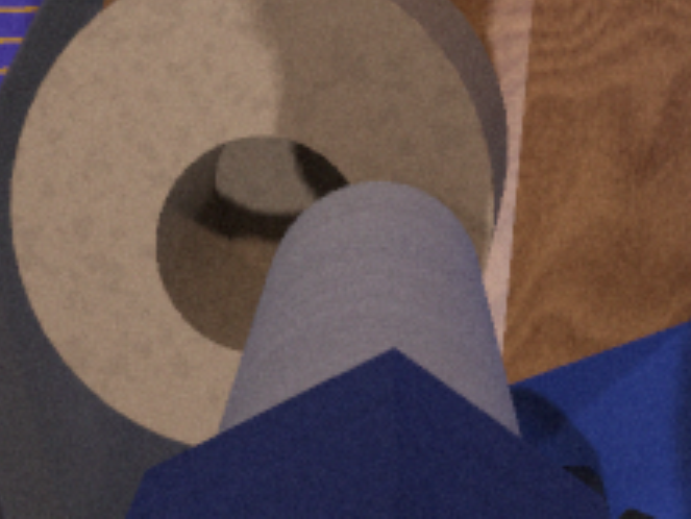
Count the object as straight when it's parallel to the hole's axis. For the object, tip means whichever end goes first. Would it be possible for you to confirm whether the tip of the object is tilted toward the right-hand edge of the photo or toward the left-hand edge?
It is tilted toward the left-hand edge.
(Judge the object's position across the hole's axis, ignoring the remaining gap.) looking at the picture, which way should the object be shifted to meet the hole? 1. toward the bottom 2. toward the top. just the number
2
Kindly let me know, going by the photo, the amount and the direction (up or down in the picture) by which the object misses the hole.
Down, 5.0 mm
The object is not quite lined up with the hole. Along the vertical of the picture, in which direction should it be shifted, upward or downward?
Upward
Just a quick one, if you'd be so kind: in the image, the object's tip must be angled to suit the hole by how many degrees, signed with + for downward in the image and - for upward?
-3°
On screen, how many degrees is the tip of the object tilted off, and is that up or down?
3°, down
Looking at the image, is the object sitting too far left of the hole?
No
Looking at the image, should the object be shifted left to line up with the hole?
Yes
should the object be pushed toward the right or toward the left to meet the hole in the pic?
toward the left
